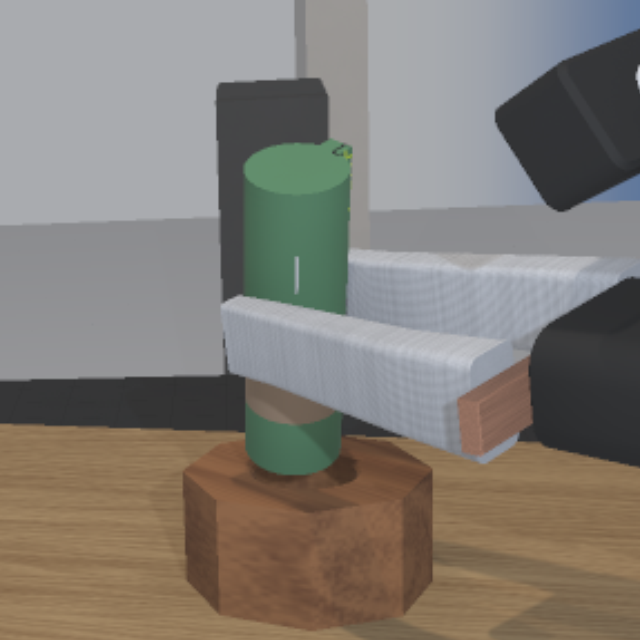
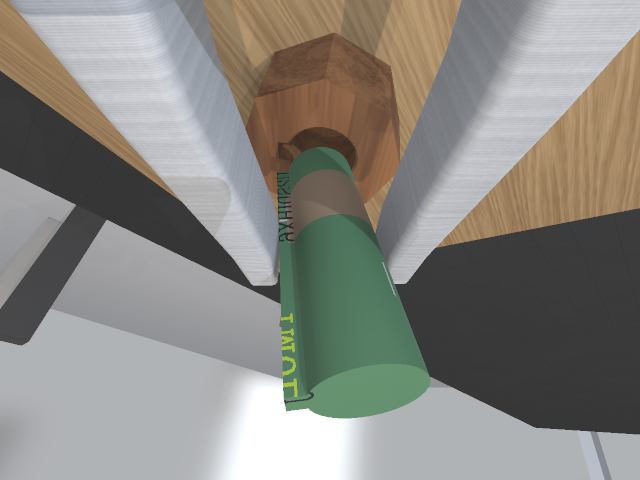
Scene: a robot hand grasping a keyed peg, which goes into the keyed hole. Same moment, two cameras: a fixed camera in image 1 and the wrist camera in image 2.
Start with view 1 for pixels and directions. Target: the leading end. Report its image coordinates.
[292, 445]
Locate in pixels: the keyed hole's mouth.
[305, 470]
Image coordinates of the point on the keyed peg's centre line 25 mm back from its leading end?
[293, 379]
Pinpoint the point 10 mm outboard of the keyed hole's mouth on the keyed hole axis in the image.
[304, 439]
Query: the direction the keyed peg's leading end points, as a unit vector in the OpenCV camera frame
[0.10, 0.82, 0.56]
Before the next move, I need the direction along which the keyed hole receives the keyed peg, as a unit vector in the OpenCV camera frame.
[0.07, 0.97, 0.24]
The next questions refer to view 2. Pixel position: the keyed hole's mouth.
[321, 158]
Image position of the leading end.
[319, 176]
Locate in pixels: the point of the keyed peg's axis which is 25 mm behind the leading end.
[326, 209]
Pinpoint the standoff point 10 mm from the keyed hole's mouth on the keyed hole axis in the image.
[318, 173]
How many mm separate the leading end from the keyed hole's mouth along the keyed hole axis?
7 mm
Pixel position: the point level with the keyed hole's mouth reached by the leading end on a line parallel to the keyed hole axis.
[321, 165]
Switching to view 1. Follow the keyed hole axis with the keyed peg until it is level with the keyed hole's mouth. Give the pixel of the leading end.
[293, 467]
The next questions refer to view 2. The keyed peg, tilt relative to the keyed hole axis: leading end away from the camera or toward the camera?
away
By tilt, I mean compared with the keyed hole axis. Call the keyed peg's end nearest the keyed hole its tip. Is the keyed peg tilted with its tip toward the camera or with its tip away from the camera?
It's tilted 16° with its tip away from the camera.
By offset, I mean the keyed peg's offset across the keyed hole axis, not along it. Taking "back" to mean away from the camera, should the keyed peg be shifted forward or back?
forward
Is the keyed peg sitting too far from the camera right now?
Yes
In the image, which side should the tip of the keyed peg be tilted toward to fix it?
Right
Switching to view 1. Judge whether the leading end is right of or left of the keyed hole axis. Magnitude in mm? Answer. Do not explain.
4 mm left
